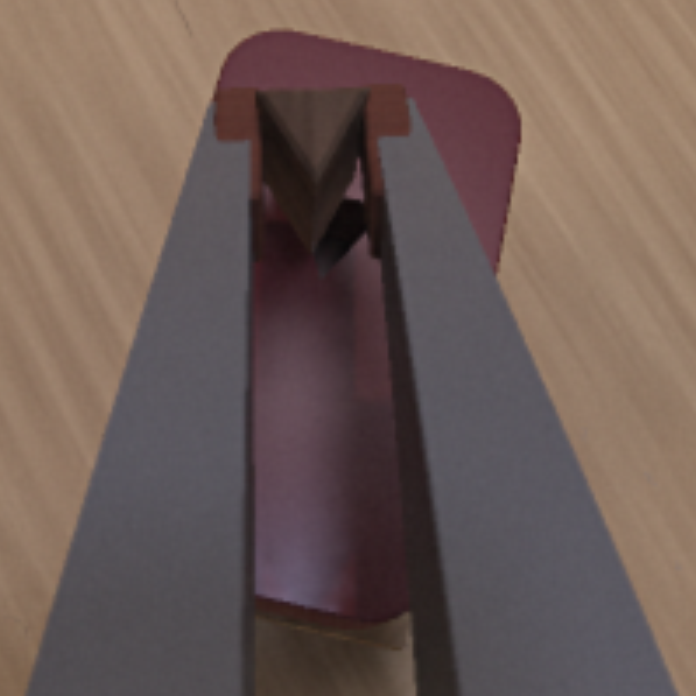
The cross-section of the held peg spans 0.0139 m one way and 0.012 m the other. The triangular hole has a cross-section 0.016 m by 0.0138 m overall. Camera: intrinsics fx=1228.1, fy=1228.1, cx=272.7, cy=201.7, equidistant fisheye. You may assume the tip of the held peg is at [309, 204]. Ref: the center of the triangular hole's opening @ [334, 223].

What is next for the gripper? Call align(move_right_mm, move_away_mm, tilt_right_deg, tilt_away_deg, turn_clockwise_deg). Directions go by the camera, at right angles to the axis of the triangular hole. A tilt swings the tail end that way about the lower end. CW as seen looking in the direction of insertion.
align(4.1, -0.9, 1, 7, 15)
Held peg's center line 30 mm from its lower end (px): [312, 143]
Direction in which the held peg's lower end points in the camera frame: [0.02, 0.26, 0.97]
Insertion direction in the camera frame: [-0.02, 0.37, 0.93]
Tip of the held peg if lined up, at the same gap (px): [335, 214]
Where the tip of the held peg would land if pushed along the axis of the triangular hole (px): [308, 213]
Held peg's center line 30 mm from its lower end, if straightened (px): [320, 116]
